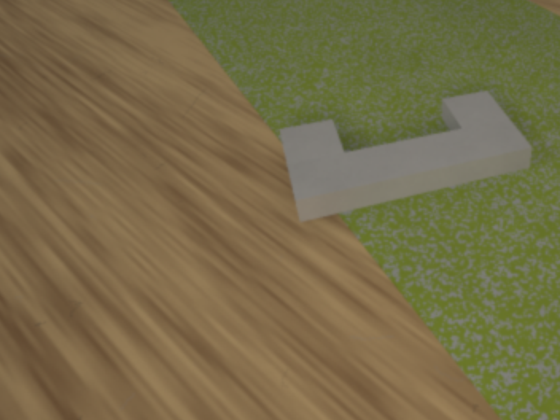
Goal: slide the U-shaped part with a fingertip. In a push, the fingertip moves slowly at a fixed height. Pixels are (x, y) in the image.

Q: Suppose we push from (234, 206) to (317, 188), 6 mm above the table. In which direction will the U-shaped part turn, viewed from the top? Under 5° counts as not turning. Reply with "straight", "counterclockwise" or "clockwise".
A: straight
